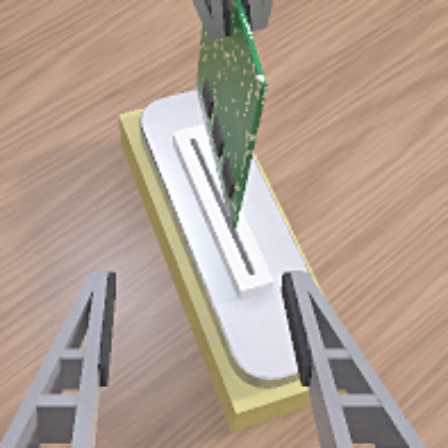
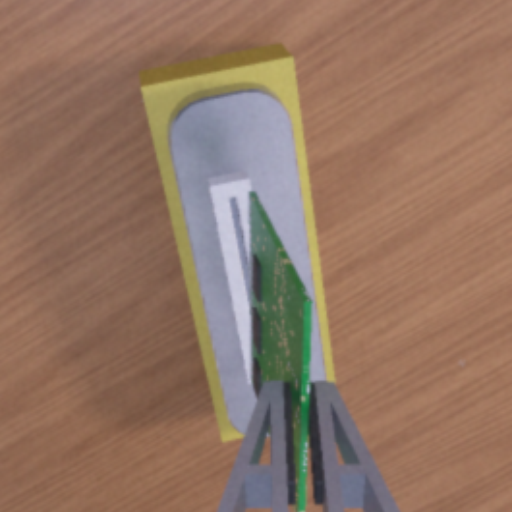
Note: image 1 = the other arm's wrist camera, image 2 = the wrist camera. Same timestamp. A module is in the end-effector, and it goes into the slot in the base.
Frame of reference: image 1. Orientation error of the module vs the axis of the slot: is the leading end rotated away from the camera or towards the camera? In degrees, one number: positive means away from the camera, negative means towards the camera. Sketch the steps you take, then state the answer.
Leading end at (215,154)
50 mm back along its center line: (234,26)
If it were straight, that would be at (228,27)
The difference has a component of 2.0 px away from the camera
At about 3.03 px/mm, that's 2.0 / 3.03 = 0.7 mm
Its rear end leans asin(0.7 / 50) = 1° that way, so its leading end points towards the camera
Final answer: -1
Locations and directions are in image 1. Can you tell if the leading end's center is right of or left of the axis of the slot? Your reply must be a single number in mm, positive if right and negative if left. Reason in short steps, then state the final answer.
Leading end at (215,154), slot at (220,202)
Gap along the axis ≈ 15.1 mm
Pushed straight in, it lands at (211,184)
Its miss has a component of 10.6 px left
Scale that way ≈ 3.25 px/mm
Offset = 10.6 / 3.25 = 3.3 mm
Final answer: -3.3
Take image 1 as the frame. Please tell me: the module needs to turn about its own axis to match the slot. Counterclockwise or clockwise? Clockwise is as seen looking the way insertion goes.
Counterclockwise
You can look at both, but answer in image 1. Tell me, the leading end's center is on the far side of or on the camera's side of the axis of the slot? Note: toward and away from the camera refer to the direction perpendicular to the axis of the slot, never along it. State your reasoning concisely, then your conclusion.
Image 1: leading end at (215,154), slot at (220,202)
Image 2: leading end at (252,290), slot at (249,288)
Let g be the gap along the axis, d the offset away from image 1's camera, and s the offset to the right in image 1
s ≈ -3.3 mm
In image 1 it looks 13.6 mm out along the axis: 0.56 g + 0.83 d + 0.01 s = 13.6
In image 2 it looks 0.7 mm out along the axis: 0.47 g - 0.75 d + 0.48 s = 0.7
Solving: g = 15.0 mm, d = 6.3 mm
Final answer: Far side
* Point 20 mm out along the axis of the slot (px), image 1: (225,163)
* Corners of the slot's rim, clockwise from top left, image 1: (189,139), (195,138), (254,272), (248,274)
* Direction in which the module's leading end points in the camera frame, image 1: [-0.04, 0.50, 0.86]
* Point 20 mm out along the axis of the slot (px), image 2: (260,323)
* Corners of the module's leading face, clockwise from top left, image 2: (248,193), (254,193), (256,375), (250,376)
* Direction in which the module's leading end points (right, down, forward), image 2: [-0.18, -0.51, 0.84]
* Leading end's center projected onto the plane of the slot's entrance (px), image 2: (244,264)
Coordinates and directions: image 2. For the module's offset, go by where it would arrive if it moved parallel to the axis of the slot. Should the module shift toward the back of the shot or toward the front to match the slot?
Toward the back
